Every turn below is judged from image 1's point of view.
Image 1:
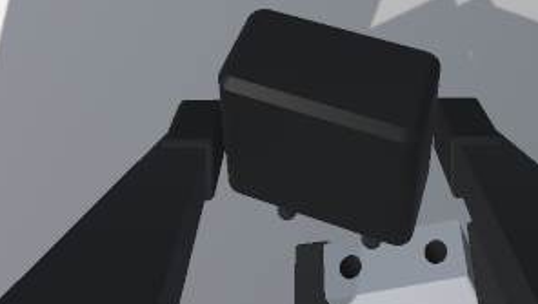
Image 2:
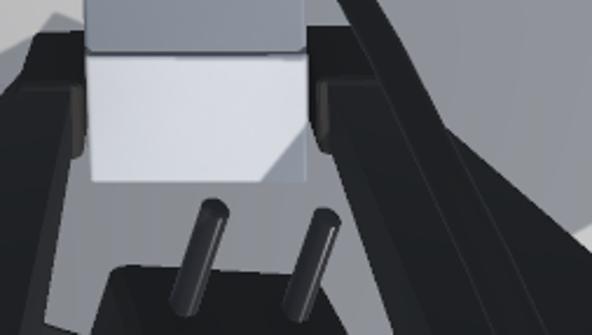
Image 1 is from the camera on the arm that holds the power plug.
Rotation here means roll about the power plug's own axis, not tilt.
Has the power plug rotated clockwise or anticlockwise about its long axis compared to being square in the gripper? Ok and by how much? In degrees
clockwise, 20 degrees
